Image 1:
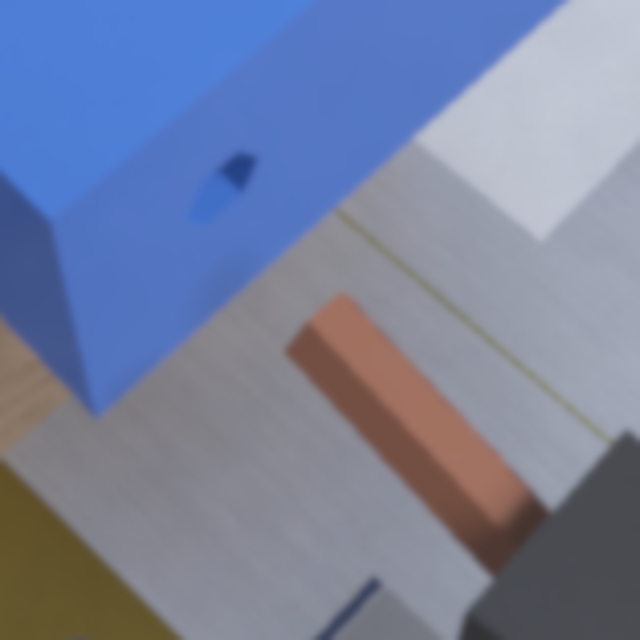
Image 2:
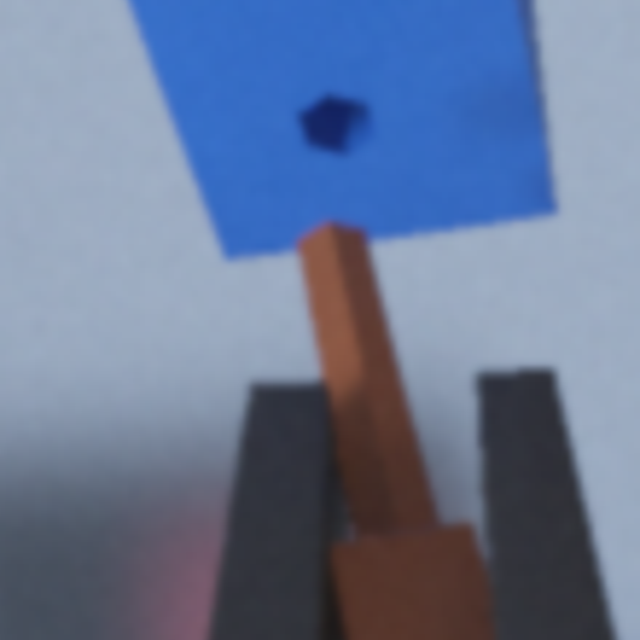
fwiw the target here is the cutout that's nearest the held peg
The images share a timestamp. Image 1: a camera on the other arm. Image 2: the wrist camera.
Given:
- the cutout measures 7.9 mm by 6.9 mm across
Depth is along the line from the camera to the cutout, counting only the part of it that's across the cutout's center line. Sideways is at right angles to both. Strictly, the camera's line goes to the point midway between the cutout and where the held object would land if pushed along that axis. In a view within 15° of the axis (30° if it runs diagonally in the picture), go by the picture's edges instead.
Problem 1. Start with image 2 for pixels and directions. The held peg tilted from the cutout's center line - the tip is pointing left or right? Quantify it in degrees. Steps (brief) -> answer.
Tip at x=333, y=249
30 mm back along its center line: x=392, y=514
If it were straight, that would be at x=319, y=527
The difference has a component of 72.9 px right
At about 13.57 px/mm, that's 72.9 / 13.57 = 5.4 mm
Its rear end leans asin(5.4 / 30) = 10° that way, so its tip points left
=> left, 10°

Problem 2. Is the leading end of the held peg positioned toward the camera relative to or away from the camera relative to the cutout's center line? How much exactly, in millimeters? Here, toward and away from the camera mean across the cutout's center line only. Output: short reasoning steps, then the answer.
Image 2: tip at x=333, y=249, cutout at x=337, y=125
Image 1: tip at x=315, y=322, cutout at x=222, y=188
Let g be the gap along the axis, d the offset away from image 2's camera, and s the offset to the right in image 2
s ≈ 0.3 mm
In image 2 it looks 11.0 mm out along the axis: 0.65 g + 0.76 d = 11.0
In image 1 it looks 12.1 mm out along the axis: 0.92 g - 0.22 d + 0.32 s = 12.1
Solving: g = 13.7 mm, d = 2.8 mm
=> away, 2.8 mm

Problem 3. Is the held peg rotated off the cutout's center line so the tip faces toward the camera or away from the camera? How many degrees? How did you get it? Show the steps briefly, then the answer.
If it were straight, the held peg would be seen about 45° from end-on
It's seen about 43° from end-on
Its rear end leans 45 - 43 = 2° toward the camera, so its tip points away from the camera
=> away, 2°
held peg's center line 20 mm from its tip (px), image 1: x=502, y=522
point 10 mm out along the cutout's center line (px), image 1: x=309, y=270
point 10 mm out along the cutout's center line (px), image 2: x=332, y=197
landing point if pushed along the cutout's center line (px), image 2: x=338, y=148
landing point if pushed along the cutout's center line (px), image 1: x=196, y=208
